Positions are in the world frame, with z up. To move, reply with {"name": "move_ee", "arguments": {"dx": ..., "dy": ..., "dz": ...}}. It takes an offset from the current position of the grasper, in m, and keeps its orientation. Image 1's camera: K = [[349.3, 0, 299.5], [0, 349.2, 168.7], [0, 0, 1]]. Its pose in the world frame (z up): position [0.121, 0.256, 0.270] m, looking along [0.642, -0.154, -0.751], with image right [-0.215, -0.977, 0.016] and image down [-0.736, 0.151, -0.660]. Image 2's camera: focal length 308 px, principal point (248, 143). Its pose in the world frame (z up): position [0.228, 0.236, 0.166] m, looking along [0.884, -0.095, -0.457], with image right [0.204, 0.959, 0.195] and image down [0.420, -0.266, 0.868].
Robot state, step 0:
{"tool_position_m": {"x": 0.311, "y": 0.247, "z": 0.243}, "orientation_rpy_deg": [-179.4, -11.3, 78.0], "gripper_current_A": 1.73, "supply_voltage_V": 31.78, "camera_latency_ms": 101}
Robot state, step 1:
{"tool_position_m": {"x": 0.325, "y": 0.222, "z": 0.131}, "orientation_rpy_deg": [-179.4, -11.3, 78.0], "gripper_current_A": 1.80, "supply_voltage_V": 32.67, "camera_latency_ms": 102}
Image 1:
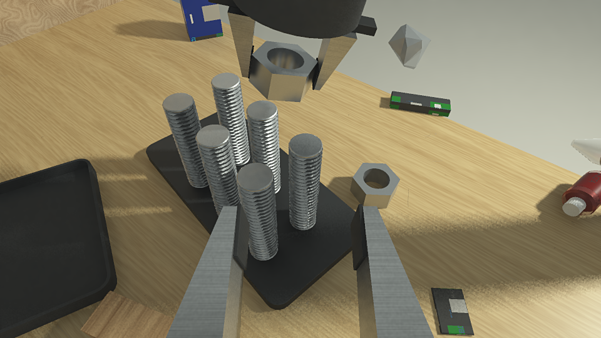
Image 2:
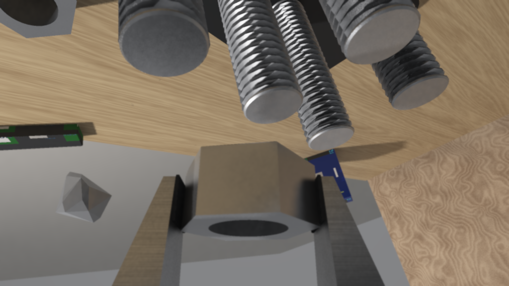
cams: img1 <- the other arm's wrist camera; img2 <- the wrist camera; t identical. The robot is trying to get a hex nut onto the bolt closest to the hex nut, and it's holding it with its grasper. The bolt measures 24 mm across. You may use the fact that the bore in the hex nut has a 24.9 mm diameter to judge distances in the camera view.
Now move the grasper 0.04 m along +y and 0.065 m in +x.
{"name": "move_ee", "arguments": {"dx": 0.065, "dy": 0.040, "dz": 0.000}}
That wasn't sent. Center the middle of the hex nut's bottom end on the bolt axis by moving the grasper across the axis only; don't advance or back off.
{"name": "move_ee", "arguments": {"dx": 0.003, "dy": 0.014, "dz": 0.000}}
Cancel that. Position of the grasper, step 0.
{"x": 0.311, "y": 0.247, "z": 0.243}
